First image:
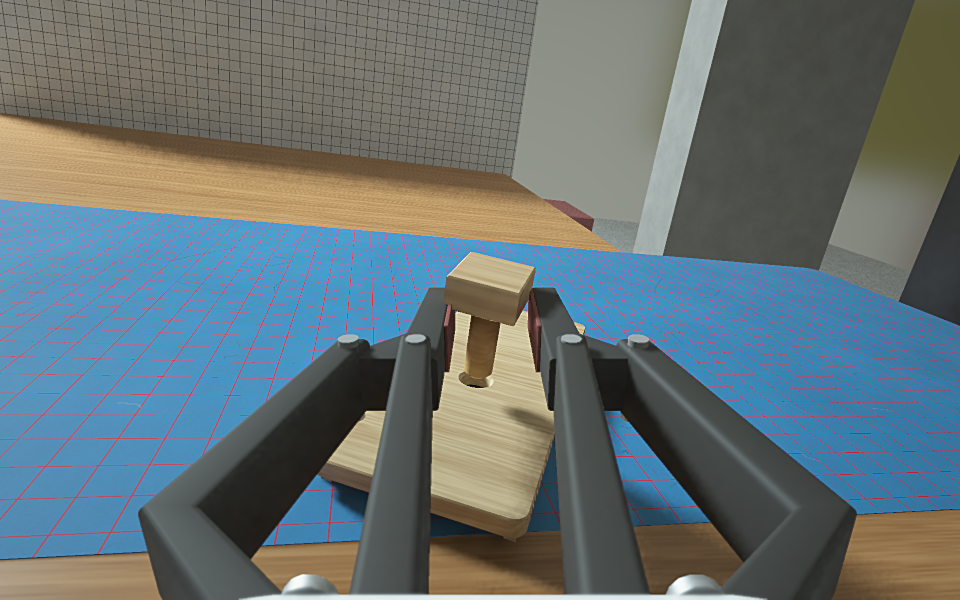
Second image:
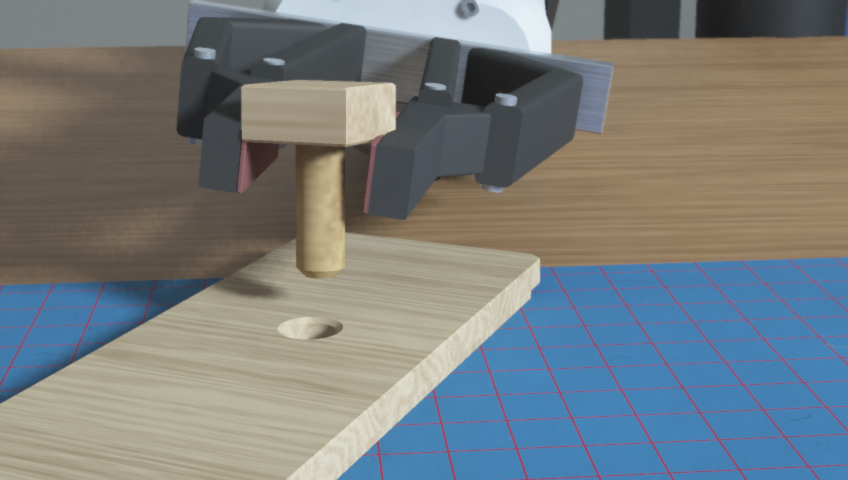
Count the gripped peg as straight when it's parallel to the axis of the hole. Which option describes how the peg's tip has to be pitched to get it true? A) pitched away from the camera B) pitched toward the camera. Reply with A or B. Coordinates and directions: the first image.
B
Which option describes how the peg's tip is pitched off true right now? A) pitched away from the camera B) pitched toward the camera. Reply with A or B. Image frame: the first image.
A
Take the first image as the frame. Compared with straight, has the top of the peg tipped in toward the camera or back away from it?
It has tipped 7 degrees in toward the camera.
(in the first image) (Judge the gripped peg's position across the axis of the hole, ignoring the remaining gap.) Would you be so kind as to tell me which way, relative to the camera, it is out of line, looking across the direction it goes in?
Toward the camera
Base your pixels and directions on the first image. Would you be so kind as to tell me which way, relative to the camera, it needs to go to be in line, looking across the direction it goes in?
Away from the camera
